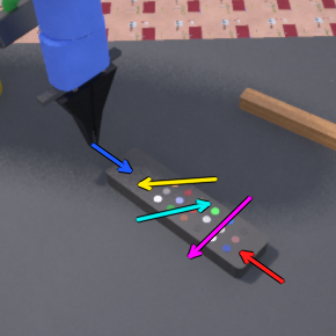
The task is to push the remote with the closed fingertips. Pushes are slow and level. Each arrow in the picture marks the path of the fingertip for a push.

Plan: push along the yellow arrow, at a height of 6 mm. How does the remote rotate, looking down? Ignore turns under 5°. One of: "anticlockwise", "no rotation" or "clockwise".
anticlockwise
